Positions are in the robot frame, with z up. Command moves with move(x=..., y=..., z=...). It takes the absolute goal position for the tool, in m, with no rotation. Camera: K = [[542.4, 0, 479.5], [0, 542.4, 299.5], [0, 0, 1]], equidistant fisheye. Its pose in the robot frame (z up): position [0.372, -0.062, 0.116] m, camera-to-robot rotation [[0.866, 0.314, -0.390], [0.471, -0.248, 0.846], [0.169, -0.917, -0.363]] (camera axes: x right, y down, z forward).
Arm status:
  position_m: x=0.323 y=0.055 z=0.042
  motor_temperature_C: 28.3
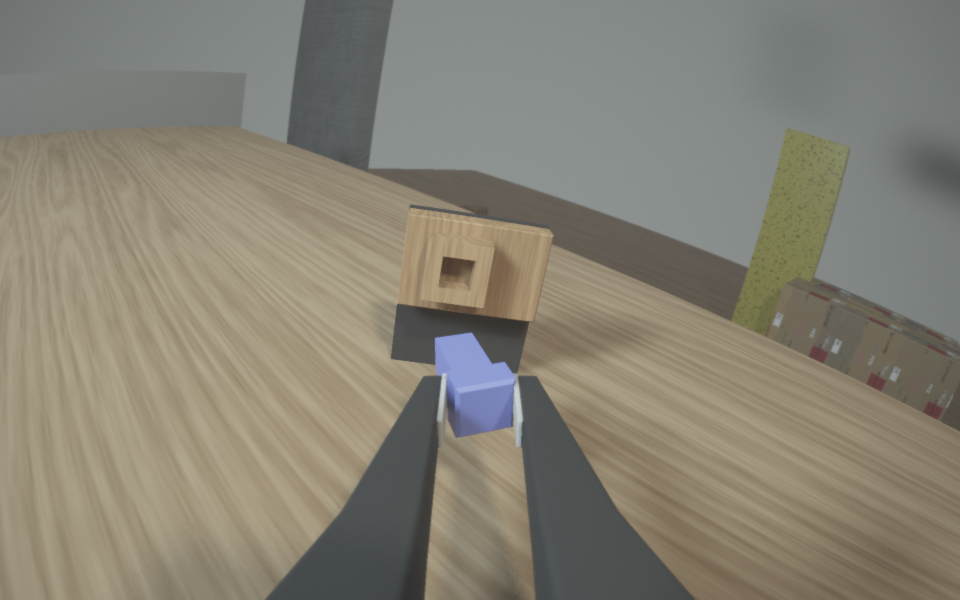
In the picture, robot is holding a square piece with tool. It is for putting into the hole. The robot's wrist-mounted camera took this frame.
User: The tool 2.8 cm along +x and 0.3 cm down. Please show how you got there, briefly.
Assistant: Now at x=0.323 y=0.055 z=0.042
Move by x=0.028 y=0.000 z=-0.003
x: 0.323 + 0.028 = 0.351
y: 0.055 + 0.000 = 0.055
z: 0.042 - 0.003 = 0.039
Answer: move(x=0.351, y=0.055, z=0.039)
